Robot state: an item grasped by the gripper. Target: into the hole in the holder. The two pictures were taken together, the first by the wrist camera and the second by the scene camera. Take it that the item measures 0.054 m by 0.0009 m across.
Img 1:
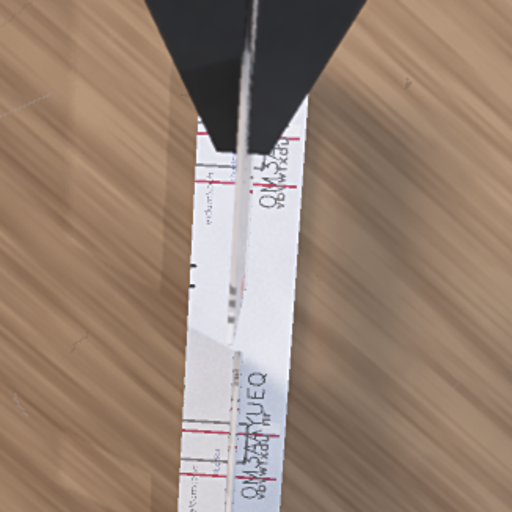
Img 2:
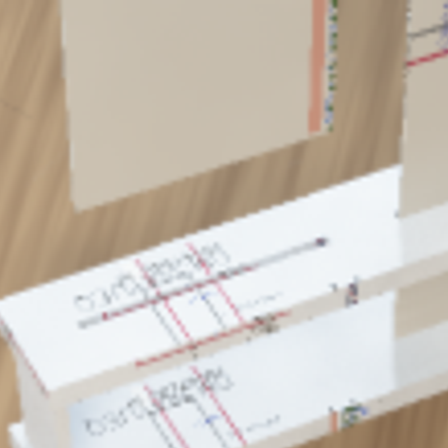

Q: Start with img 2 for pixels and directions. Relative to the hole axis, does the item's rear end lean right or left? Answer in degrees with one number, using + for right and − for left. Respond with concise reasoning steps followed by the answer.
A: Lower end at [205, 170]
30 mm back along its center line: [203, 38]
If it were straight, that would be at [200, 37]
The difference has a component of 3.0 px right
At about 5.59 px/mm, that's 3.0 / 5.59 = 0.5 mm
Its rear end leans asin(0.5 / 30) = 1° that way, so its lower end points left
=> 1
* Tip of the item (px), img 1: [248, 171]
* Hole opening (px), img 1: [248, 177]
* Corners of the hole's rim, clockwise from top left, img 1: [251, 60], [260, 60], [246, 289], [237, 289]
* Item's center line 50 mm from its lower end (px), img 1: [245, 153]
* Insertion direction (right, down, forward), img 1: [0.02, -0.15, 0.99]
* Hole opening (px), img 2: [205, 281]
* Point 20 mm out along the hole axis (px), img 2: [202, 203]
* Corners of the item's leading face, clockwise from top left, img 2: [80, 208], [323, 131], [325, 134], [82, 211]
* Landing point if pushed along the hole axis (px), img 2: [208, 281]
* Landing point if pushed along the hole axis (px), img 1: [248, 179]
